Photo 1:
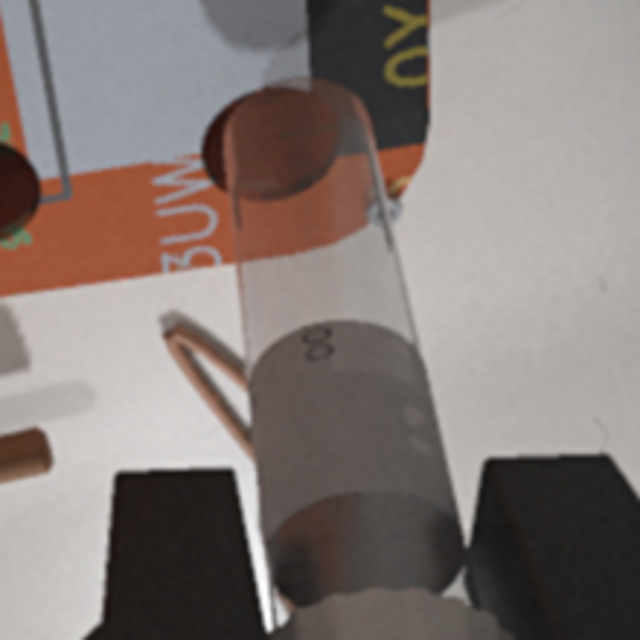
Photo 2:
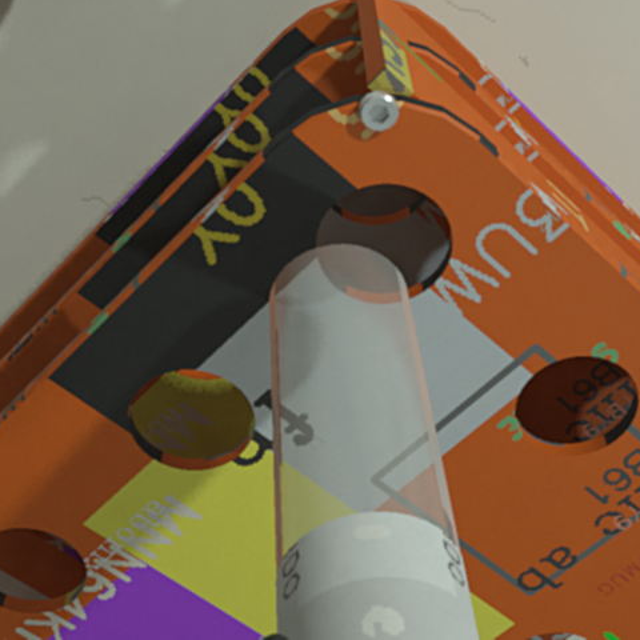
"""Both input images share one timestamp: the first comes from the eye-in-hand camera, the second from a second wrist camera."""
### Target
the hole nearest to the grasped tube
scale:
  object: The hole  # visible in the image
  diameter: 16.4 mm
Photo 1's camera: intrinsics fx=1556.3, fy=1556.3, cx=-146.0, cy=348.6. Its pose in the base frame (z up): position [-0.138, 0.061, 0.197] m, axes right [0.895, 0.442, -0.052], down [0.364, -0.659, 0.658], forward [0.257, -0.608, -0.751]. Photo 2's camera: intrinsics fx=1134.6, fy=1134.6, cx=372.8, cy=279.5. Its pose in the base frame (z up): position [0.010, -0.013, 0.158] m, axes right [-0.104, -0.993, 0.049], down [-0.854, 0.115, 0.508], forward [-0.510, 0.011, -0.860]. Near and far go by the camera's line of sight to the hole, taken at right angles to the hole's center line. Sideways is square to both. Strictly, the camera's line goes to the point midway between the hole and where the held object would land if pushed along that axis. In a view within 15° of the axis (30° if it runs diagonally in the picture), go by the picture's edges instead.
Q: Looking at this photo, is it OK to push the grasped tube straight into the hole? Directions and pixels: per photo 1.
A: Not yet. Swing the grasped tube's rear end 3.8 degrees right, pivoting on its leading end. Shift the grasped tube 3.0 mm left and 5.7 mm farther from the camera. Then slide it straight in.
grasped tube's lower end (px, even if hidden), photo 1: (295, 133)
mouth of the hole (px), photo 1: (270, 145)
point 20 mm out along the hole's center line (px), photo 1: (298, 249)
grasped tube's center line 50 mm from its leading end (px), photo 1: (346, 447)
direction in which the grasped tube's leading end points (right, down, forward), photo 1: [0.12, -0.66, 0.74]
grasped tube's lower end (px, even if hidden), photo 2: (338, 298)
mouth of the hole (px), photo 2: (384, 245)
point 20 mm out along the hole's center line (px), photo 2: (395, 338)
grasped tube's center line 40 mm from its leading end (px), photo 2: (368, 563)
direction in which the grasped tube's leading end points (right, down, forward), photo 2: [-0.09, -0.55, 0.83]
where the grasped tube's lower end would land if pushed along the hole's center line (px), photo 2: (337, 267)
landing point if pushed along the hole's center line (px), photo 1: (285, 99)
